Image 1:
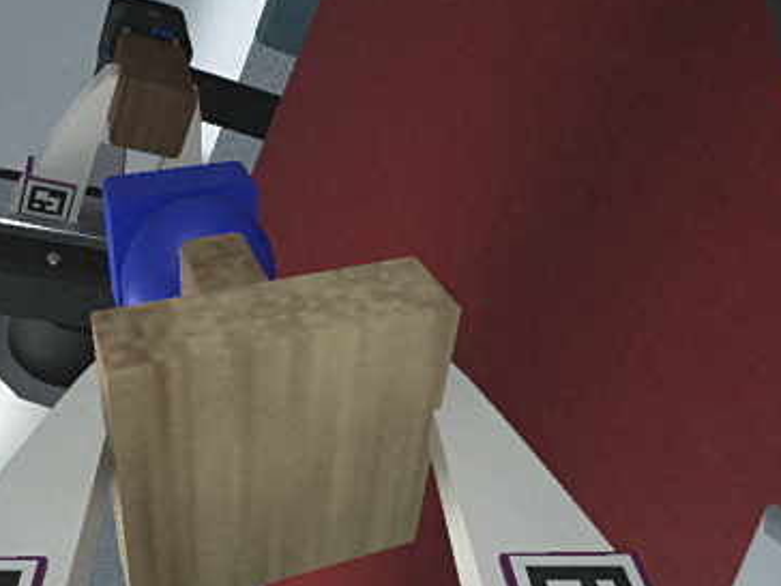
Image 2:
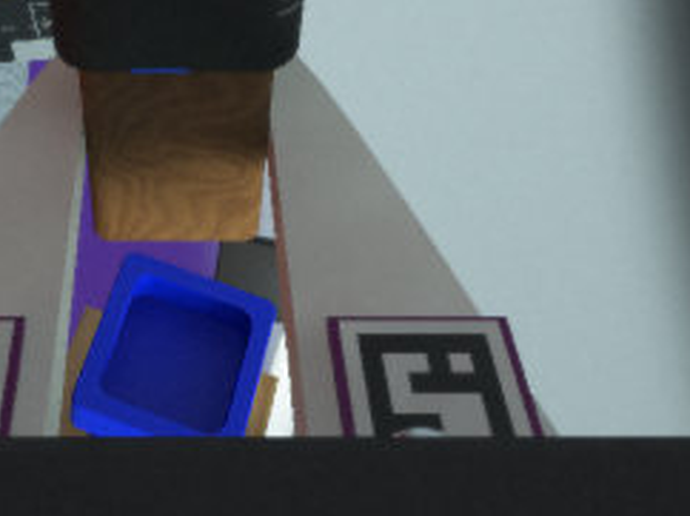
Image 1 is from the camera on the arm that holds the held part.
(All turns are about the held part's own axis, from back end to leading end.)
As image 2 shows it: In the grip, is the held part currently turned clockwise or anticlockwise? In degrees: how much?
Anticlockwise, 2.3°

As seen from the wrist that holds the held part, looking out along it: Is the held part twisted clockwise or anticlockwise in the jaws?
Clockwise

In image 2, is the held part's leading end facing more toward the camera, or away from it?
Toward
